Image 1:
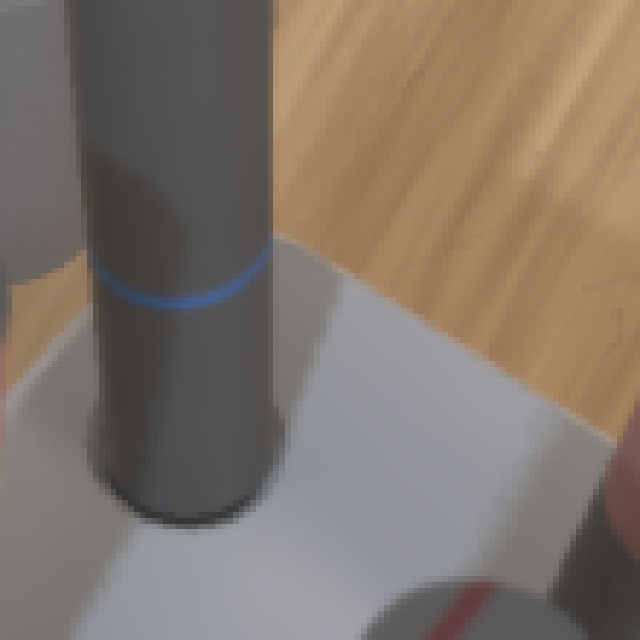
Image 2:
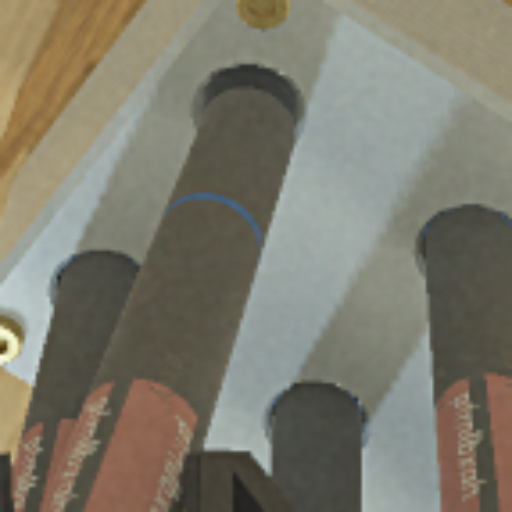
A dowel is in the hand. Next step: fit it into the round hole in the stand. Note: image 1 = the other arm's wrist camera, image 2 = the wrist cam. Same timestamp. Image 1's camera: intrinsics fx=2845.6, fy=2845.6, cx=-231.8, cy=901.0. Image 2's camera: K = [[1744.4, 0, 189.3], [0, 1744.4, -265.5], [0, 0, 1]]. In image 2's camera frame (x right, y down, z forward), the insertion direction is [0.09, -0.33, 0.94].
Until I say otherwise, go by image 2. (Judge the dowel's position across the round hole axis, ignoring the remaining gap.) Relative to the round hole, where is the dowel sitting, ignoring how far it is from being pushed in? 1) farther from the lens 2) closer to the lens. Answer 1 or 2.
1
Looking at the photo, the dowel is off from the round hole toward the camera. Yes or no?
No
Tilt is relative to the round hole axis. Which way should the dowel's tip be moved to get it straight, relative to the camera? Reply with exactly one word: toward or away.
toward
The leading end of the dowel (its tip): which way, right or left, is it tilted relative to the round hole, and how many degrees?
Right, 7°
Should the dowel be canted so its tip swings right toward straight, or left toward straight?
Left
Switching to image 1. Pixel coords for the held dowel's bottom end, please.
(189, 445)
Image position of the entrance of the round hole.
(186, 441)
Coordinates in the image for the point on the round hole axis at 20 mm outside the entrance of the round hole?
(215, 287)
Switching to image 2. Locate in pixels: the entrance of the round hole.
(249, 112)
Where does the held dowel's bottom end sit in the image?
(249, 130)
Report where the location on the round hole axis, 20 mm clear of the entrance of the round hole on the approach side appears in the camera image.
(239, 206)
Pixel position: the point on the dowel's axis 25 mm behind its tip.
(209, 242)
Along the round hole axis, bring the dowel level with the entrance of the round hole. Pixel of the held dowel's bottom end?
(249, 122)
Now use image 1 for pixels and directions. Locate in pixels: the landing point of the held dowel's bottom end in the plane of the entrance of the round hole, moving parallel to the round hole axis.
(186, 458)
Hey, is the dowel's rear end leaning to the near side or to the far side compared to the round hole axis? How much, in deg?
2° to the far side
